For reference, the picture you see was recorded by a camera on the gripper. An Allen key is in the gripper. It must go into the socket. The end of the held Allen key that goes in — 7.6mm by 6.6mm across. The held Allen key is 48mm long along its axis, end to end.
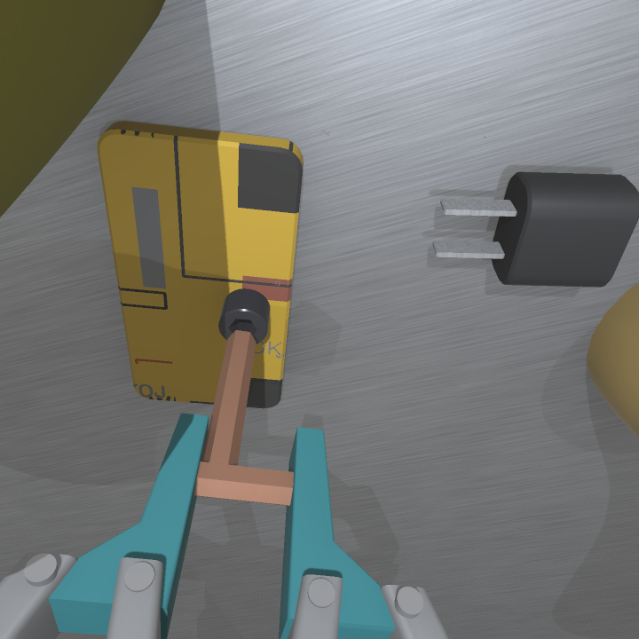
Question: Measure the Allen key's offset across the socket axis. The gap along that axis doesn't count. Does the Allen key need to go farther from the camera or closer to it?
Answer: Farther from the camera, by 4 mm.

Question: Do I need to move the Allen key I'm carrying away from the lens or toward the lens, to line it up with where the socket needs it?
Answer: I need to move it away from the lens.
